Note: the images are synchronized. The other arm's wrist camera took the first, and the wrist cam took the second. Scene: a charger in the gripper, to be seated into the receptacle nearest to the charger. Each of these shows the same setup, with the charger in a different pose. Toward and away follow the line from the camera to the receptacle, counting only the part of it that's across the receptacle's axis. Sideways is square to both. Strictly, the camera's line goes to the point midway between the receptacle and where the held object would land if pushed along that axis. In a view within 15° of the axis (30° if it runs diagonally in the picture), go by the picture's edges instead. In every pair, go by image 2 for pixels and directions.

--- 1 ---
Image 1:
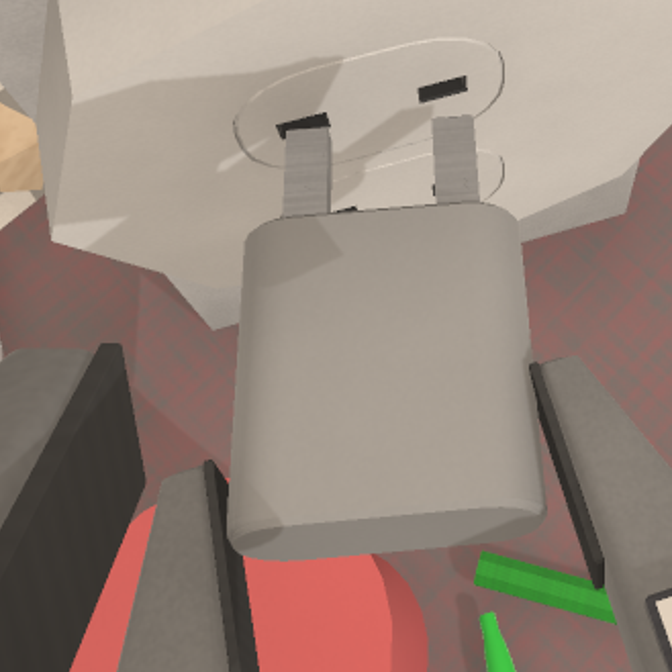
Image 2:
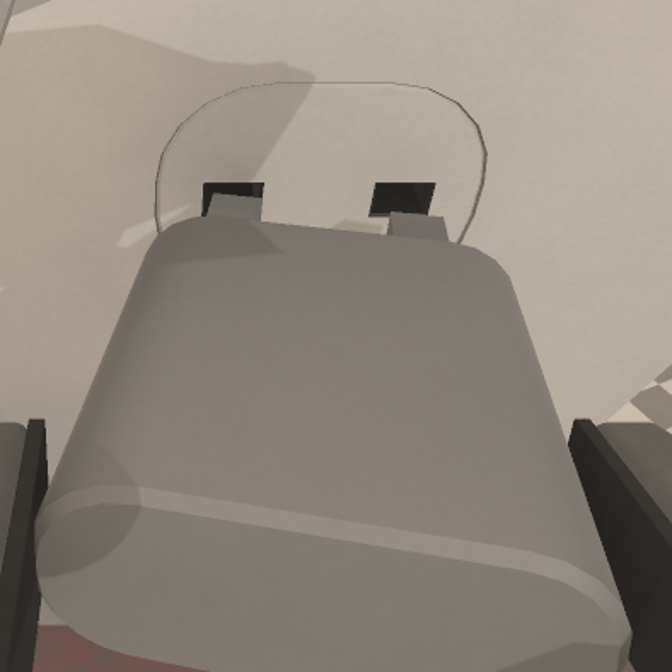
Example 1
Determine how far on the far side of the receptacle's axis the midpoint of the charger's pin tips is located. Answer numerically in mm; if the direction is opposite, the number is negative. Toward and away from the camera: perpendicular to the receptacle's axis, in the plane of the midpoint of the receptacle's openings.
0

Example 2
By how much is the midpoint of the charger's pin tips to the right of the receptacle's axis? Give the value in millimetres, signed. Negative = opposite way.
0

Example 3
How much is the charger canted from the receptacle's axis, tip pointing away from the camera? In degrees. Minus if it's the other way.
+13.7
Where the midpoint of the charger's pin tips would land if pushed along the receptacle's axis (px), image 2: (319, 200)

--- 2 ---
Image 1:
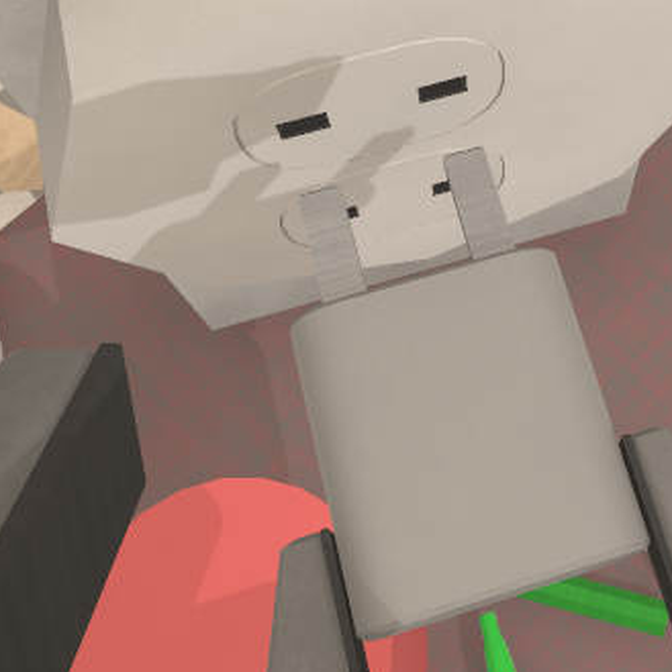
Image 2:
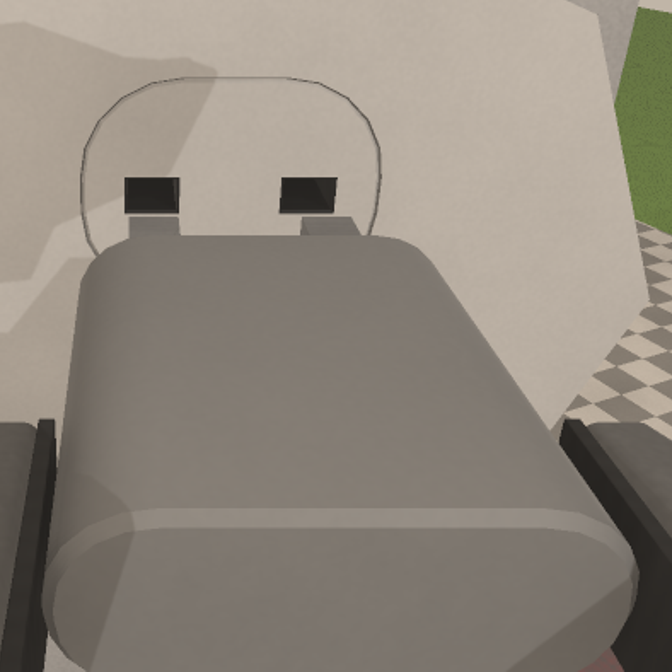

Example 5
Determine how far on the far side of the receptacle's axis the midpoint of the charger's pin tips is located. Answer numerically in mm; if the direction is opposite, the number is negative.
0

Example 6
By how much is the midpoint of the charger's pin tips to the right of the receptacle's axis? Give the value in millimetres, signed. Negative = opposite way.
0

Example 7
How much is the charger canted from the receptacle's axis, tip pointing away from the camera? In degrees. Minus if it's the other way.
0.0
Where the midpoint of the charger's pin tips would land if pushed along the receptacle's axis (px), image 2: (229, 195)

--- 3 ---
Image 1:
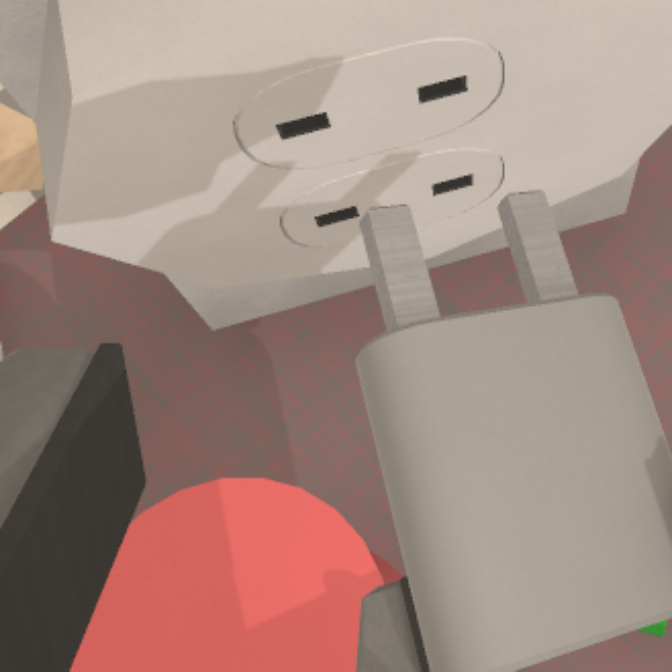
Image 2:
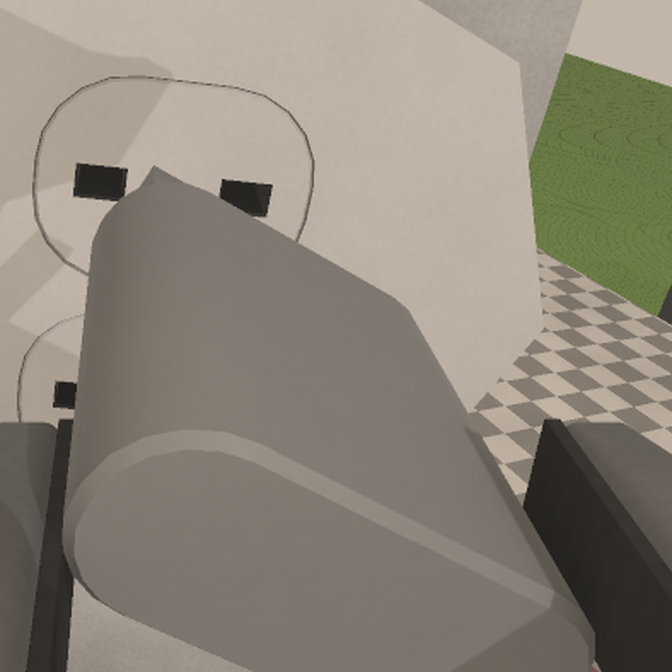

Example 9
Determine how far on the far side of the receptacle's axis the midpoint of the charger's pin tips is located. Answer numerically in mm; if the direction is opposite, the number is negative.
-1

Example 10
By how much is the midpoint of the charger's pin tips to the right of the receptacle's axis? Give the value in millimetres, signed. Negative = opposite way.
+8

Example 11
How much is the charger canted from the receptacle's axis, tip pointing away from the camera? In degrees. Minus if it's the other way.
0.0
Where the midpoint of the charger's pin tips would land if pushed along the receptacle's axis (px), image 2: (224, 174)

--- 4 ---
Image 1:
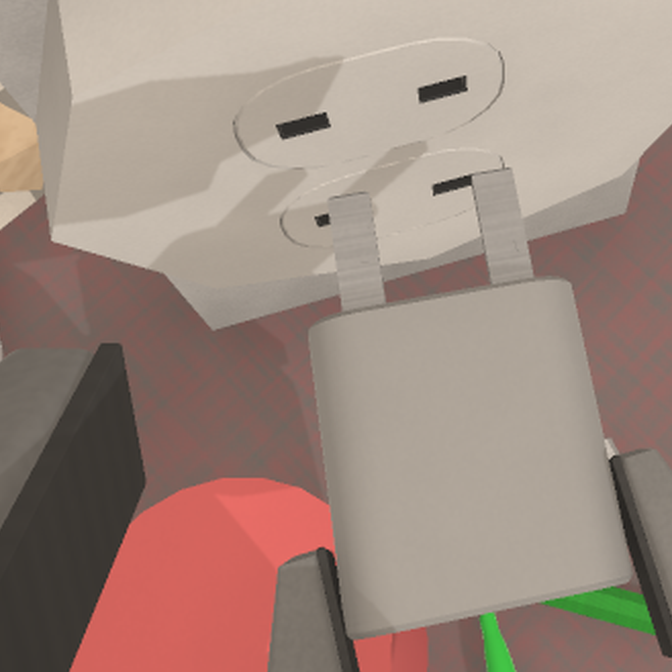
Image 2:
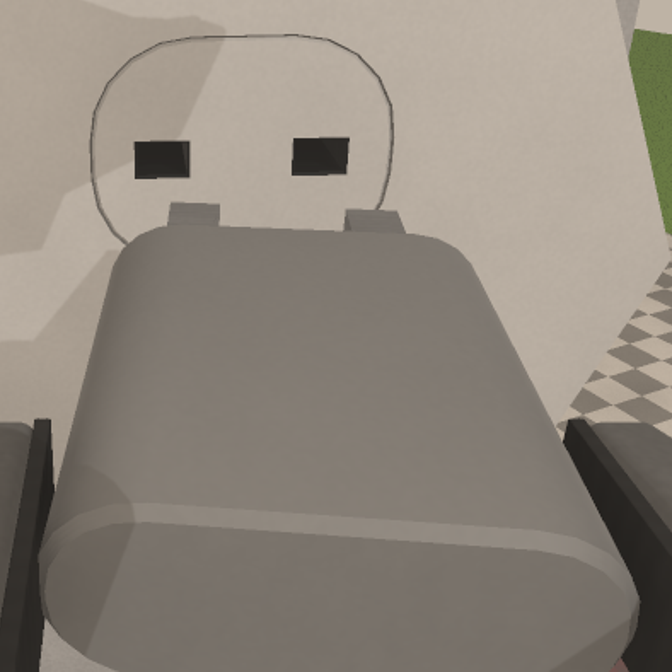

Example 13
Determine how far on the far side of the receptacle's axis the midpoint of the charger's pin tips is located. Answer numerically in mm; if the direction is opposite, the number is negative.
+5

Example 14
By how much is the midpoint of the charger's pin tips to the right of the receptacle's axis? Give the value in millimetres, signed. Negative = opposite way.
+2

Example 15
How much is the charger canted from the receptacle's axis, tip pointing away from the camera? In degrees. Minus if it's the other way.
-1.5
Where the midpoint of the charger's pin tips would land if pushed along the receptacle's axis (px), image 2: (267, 185)

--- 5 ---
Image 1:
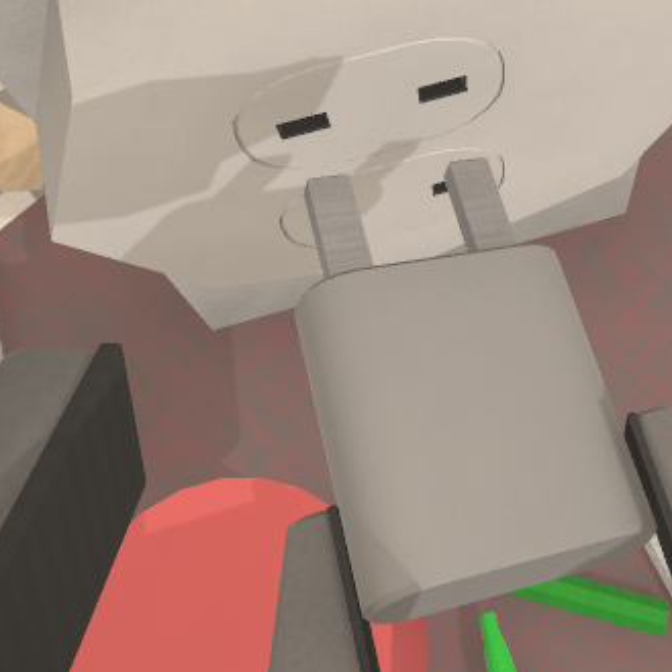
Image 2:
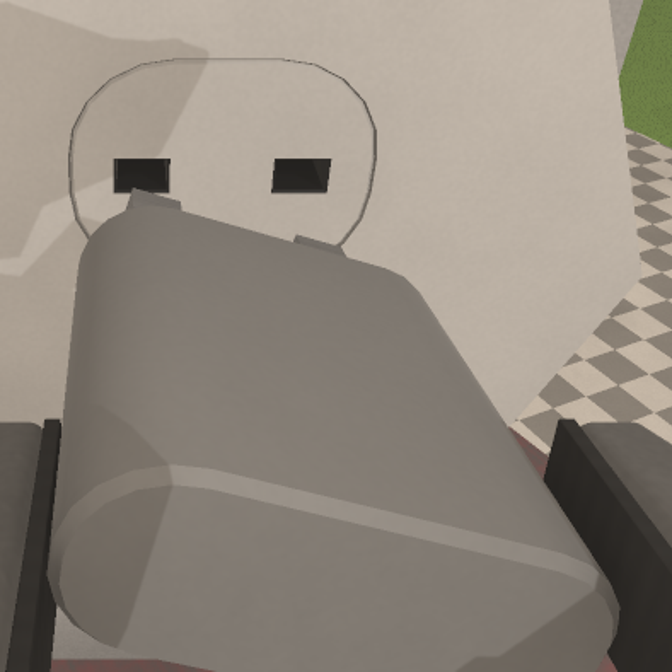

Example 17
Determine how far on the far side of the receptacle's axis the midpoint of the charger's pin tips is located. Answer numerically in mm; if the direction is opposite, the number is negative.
+2

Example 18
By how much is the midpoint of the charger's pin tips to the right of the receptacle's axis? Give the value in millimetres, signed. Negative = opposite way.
0

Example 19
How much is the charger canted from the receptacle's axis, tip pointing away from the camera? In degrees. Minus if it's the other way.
+6.9
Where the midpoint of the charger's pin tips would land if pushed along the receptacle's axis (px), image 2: (225, 189)
